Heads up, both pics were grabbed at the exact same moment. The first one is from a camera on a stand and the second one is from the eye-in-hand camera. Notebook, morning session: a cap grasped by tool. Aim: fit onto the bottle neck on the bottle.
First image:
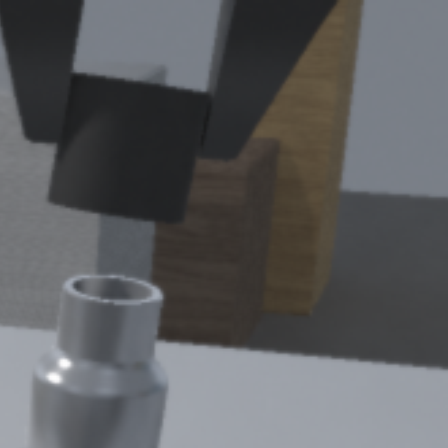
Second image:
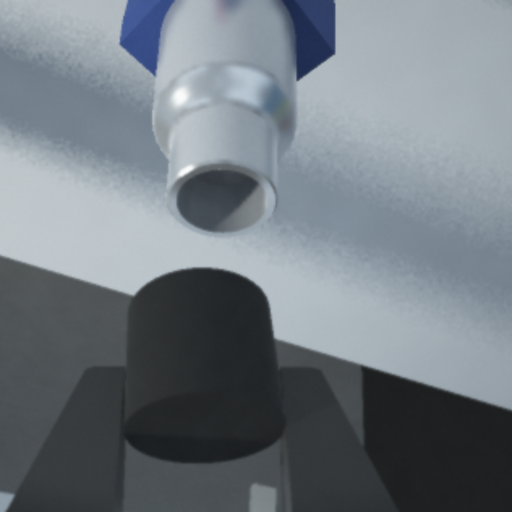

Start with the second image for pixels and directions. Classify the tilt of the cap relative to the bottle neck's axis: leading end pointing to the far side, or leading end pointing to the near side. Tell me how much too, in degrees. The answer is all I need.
9.7° to the far side
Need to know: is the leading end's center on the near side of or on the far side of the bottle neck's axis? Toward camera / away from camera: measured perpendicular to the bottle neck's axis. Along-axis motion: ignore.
far side
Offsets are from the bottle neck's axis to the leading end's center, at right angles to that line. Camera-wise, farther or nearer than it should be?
Farther
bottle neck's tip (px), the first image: [112, 288]
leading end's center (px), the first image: [115, 212]
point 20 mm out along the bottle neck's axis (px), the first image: [125, 192]
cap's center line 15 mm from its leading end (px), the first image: [129, 134]
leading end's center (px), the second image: [198, 316]
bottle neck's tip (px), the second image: [221, 203]
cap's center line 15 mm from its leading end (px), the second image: [202, 382]
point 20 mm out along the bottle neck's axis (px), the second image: [218, 297]
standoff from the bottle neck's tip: 18.4 mm
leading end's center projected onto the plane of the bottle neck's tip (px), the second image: [202, 237]
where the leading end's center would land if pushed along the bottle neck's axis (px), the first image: [102, 302]
